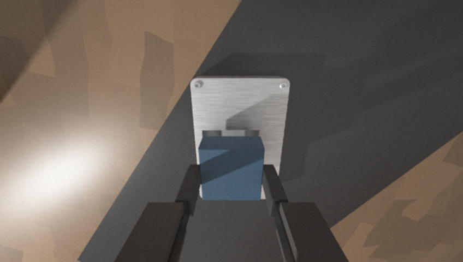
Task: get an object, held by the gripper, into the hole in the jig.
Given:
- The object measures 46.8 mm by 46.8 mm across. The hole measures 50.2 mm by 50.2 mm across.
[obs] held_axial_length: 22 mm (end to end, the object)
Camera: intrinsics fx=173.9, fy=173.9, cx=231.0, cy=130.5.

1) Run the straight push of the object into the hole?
Yes. It's lined up and straight, so slide it straight in.
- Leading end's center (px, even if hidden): (231, 160)
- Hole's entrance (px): (230, 155)
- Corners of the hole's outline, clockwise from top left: (201, 130), (259, 130), (256, 177), (205, 177)
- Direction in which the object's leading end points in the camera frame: [0.01, -0.38, 0.92]
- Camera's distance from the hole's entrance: 16.2 cm
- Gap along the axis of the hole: 11 mm
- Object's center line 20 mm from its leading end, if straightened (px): (231, 174)
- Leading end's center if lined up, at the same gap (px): (230, 161)
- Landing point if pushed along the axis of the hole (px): (231, 154)
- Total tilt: 0 deg
